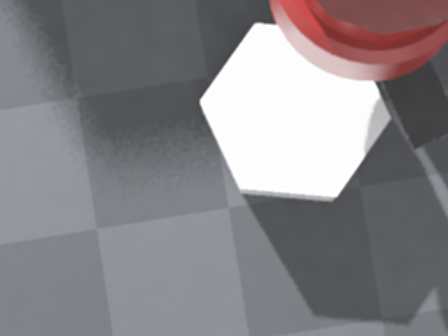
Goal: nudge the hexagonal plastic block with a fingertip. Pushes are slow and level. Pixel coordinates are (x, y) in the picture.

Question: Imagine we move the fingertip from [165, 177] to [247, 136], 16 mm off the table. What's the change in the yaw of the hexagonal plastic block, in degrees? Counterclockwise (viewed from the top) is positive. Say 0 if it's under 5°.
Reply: 0
